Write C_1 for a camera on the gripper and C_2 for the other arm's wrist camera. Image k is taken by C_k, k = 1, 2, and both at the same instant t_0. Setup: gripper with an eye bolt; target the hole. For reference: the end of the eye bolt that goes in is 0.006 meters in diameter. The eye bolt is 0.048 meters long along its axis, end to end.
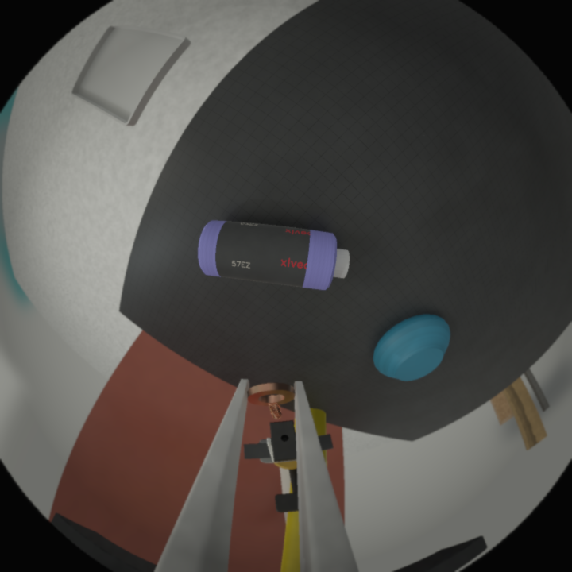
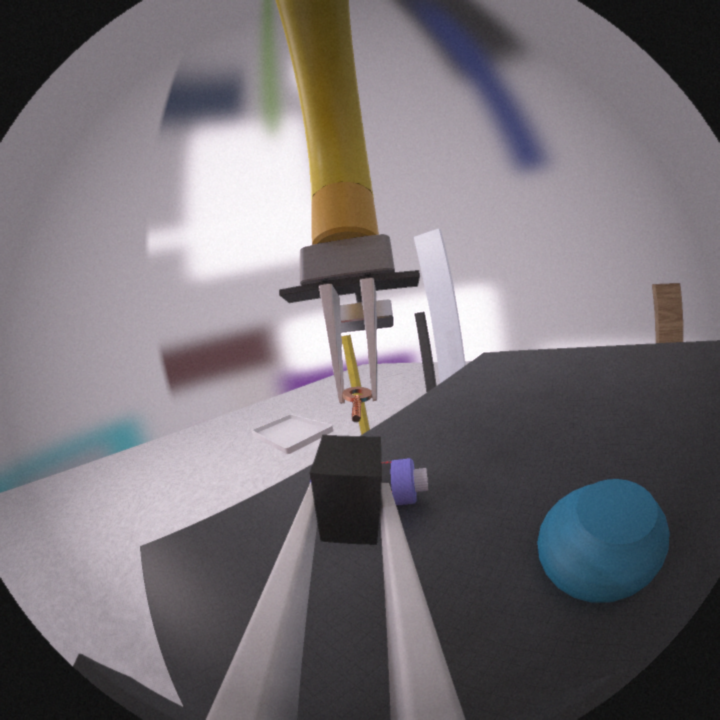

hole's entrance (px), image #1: [284, 437]
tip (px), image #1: [277, 414]
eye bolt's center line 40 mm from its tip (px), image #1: [270, 393]
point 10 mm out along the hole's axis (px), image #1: [284, 436]
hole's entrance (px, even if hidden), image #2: [354, 475]
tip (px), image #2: [355, 418]
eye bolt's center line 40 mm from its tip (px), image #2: [357, 393]
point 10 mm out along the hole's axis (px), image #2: [356, 460]
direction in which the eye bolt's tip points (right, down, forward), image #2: [-0.02, 0.28, -0.96]
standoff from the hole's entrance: 60.1 mm
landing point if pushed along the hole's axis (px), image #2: [346, 486]
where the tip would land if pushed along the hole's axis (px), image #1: [279, 431]
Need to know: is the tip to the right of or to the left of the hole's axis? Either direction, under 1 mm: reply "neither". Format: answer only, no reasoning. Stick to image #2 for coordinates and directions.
left
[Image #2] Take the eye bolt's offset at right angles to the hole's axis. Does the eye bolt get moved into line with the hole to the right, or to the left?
right
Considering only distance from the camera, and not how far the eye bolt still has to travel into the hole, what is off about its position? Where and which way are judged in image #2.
It is too far from the camera
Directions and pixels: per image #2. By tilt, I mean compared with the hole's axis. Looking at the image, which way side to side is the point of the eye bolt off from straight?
Right
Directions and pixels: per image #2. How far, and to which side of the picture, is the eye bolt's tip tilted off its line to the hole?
2° to the right
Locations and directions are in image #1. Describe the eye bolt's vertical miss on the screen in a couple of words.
Too far up
